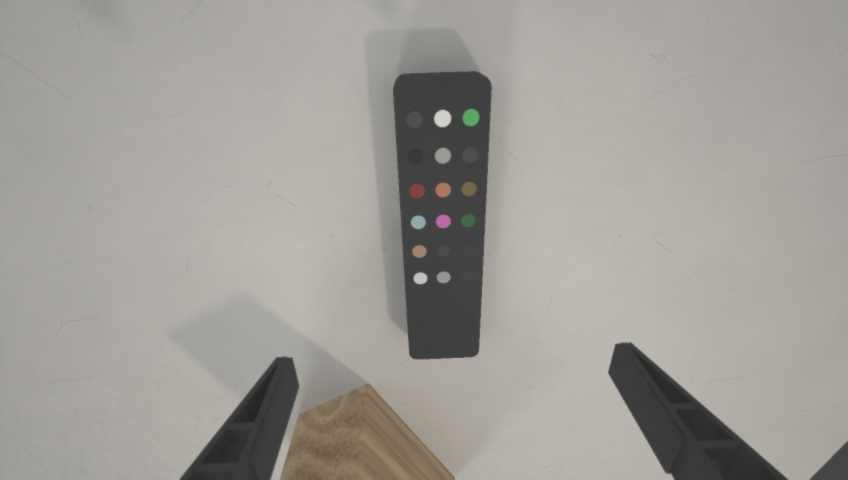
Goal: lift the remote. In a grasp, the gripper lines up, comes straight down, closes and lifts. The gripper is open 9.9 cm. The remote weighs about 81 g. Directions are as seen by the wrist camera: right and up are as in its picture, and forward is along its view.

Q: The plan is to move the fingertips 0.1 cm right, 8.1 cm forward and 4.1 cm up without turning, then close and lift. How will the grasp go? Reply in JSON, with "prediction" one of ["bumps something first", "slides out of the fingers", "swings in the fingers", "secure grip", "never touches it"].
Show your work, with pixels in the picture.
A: Open fingertips: (349, 239) and (540, 232)
Their height above the table: 0.6 cm
Way in: clear.
The fingers overlap it by 1.0 cm from their tips.
Width at the pads: 4.0 cm
Once gripped, the pads press on it head-on.
Weight: about 81 g
Center of mass: (442, 235), 0.2 cm horizontally from the middle of where it's gripped
The pads can hold that.
Answer: {"prediction": "secure grip"}

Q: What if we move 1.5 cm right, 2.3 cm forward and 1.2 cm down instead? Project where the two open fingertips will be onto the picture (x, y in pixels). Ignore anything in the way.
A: (356, 384) and (620, 372)

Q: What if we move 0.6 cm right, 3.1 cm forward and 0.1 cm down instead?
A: (337, 348) and (588, 337)

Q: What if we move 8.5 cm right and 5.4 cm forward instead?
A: (525, 331) and (743, 322)

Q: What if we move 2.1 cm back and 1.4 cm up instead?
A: (270, 344) and (648, 328)
